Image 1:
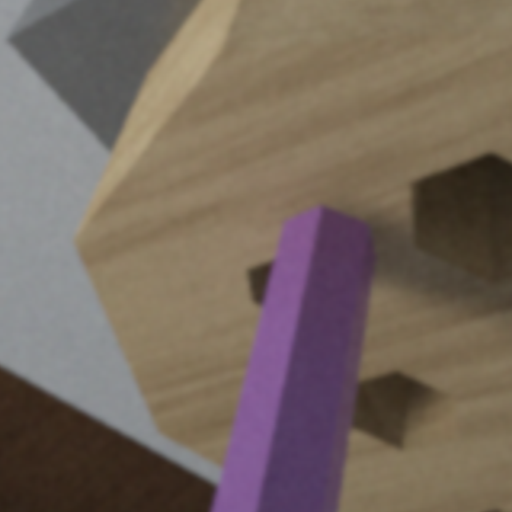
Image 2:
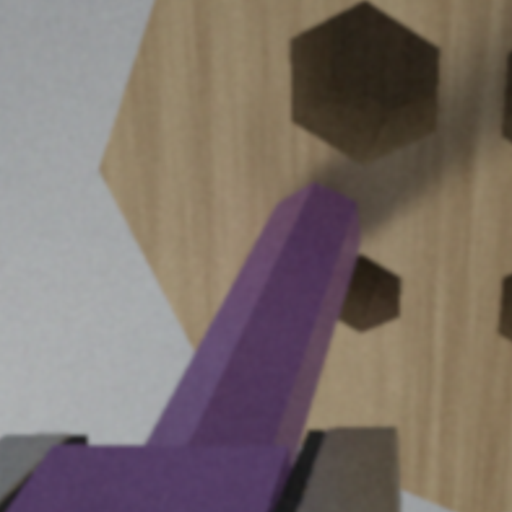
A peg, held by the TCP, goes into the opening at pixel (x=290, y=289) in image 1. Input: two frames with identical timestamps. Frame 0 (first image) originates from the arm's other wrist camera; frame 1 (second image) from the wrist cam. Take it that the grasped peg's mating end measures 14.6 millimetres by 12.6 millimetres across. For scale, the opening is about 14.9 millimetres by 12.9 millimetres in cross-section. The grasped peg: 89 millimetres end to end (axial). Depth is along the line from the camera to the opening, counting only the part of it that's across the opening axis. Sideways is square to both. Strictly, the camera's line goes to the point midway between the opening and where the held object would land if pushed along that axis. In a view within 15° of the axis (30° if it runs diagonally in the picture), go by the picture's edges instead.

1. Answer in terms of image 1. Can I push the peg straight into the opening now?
No. Tilt the peg's tail end 3° nearer to the camera, pivoting on its tip. Turn it 5° clockwise, as seen from its tail end. Shift the peg 4.5 mm to the left and 13.3 mm further from the camera. Then push it straight in.

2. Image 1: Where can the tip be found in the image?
(330, 239)

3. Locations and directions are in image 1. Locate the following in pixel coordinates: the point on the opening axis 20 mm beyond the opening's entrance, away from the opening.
(266, 402)

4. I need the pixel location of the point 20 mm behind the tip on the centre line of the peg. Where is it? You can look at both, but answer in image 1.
(306, 357)

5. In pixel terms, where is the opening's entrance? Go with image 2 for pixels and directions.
(361, 294)

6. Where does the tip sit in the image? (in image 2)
(319, 223)

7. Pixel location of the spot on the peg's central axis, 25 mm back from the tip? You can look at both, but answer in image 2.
(283, 308)

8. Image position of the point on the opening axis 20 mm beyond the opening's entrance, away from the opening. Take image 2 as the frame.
(337, 362)

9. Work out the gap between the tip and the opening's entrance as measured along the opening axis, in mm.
0.5

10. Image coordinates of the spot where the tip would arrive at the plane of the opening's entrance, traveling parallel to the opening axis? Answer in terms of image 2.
(319, 222)

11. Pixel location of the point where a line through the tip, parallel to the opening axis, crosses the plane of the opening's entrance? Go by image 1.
(330, 237)
